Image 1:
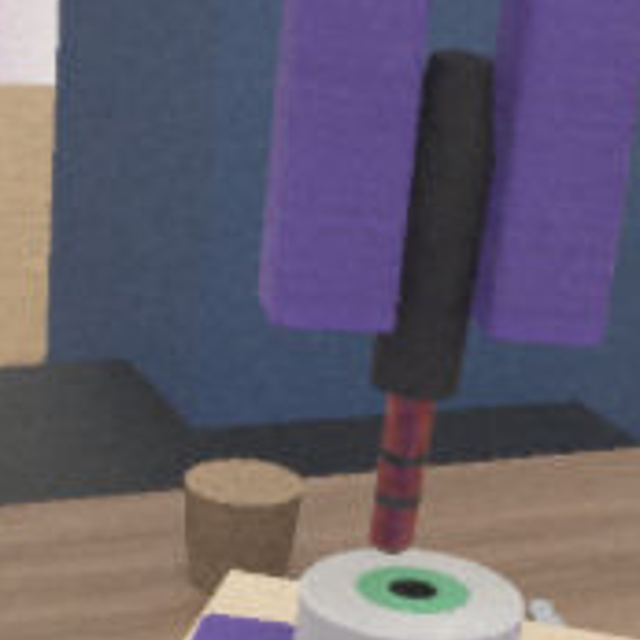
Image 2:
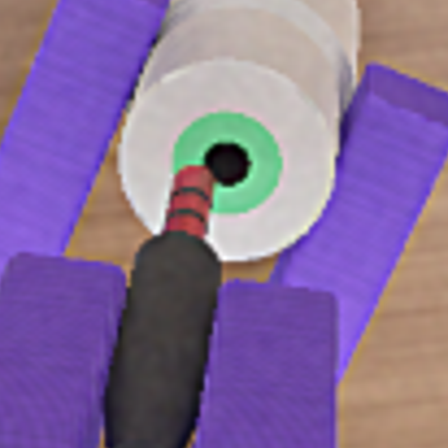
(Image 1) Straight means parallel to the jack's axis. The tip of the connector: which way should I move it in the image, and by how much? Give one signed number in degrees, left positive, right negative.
-2°

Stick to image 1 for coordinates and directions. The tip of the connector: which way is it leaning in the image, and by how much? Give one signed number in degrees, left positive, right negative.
2°

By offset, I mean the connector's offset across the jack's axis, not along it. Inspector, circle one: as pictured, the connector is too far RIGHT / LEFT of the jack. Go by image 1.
Left

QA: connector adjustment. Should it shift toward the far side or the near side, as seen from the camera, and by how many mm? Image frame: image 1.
Far side, 0.9 mm

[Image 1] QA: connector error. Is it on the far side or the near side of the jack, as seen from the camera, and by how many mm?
Near side, 0.9 mm

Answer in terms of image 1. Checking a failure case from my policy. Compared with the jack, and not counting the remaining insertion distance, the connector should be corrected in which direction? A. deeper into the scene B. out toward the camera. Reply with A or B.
A

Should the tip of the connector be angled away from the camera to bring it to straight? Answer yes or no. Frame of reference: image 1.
no
